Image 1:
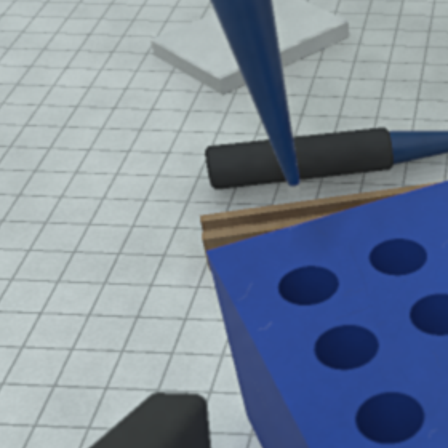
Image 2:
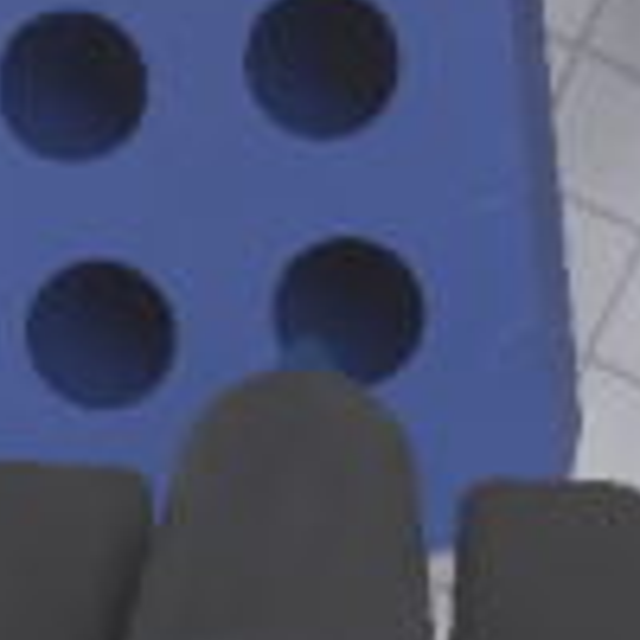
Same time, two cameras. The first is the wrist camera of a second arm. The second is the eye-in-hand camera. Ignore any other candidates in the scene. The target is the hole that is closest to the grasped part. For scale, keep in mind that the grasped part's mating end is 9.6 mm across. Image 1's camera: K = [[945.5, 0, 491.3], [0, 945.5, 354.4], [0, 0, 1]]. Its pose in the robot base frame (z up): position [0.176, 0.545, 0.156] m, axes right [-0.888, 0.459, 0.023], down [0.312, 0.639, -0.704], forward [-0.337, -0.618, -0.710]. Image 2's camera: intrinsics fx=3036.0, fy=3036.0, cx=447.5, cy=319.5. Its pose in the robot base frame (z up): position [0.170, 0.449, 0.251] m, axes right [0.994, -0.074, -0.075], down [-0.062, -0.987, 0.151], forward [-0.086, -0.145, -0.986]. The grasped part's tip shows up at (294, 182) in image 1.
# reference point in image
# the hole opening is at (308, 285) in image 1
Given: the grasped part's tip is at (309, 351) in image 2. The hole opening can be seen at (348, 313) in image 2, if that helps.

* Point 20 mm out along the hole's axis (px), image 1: (294, 191)
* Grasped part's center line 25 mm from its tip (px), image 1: (252, 37)
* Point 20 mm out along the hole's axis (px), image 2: (313, 361)
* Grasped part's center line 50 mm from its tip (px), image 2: (292, 539)
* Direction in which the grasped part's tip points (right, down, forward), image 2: [-0.03, -0.16, 0.99]
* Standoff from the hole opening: 22 mm
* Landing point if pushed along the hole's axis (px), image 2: (348, 299)
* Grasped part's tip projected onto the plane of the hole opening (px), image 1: (309, 288)
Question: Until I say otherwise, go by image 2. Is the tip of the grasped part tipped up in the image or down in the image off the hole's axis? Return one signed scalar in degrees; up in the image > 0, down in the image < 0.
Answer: +0.5
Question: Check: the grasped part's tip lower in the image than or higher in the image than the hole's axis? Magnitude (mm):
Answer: Higher, 1 mm
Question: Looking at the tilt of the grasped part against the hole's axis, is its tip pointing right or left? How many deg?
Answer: Left, 6.0 degrees
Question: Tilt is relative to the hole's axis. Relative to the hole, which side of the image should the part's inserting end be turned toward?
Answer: Right
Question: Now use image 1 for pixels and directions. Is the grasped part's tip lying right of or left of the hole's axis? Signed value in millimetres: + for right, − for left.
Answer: 0
